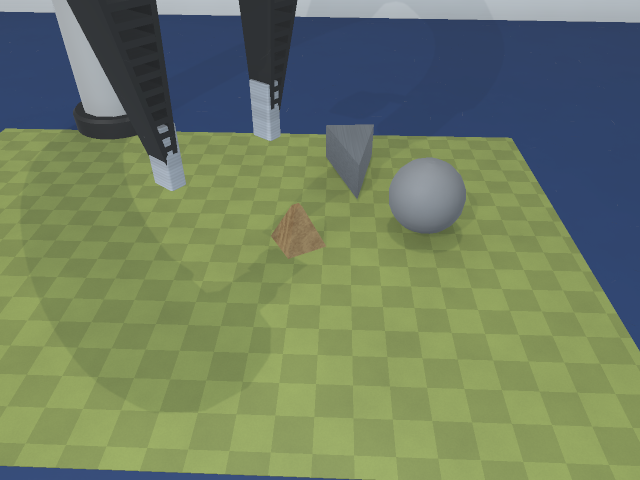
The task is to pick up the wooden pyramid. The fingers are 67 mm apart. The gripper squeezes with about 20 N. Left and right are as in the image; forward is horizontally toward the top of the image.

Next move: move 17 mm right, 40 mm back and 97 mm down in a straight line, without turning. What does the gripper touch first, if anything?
The table
